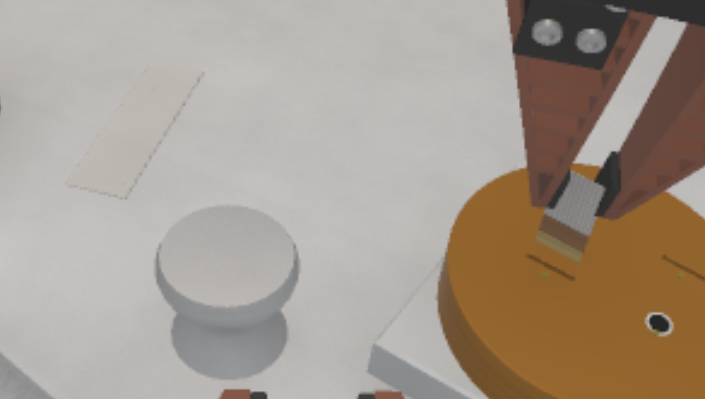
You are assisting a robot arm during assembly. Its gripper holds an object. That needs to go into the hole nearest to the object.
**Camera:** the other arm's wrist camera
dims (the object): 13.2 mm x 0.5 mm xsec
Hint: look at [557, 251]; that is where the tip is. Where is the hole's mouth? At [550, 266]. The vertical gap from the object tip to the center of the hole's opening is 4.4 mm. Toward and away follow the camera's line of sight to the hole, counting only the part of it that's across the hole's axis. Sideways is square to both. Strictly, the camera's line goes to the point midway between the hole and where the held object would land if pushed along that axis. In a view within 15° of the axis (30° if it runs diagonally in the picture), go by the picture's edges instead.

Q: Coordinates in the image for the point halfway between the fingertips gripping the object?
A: [574, 194]

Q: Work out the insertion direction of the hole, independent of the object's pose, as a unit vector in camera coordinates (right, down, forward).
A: [-0.06, 0.69, 0.72]

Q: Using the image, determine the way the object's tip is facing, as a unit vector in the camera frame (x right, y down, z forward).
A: [-0.04, 0.70, 0.71]

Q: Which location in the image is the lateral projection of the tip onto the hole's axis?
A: [555, 255]

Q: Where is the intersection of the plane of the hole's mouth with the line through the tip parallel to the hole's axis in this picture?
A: [553, 262]

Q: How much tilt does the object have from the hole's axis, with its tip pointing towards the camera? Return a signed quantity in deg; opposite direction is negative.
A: 0

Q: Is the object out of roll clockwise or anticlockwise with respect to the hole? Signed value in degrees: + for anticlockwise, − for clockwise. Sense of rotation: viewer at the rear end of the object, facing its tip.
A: -2

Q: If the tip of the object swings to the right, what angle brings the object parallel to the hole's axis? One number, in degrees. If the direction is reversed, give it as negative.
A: -2

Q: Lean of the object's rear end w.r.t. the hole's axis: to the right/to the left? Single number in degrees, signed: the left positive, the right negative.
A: +2

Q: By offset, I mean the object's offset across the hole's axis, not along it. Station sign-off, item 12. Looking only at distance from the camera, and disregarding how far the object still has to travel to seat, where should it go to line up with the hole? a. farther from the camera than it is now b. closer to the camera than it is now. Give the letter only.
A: b

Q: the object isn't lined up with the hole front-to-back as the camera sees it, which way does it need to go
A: forward, toward the camera

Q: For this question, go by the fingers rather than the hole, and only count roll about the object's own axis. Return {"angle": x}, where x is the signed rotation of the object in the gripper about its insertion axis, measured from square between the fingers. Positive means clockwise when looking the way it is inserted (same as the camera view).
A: {"angle": 29}

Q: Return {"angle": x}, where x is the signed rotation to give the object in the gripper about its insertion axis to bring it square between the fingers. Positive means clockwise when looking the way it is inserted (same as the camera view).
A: {"angle": -29}
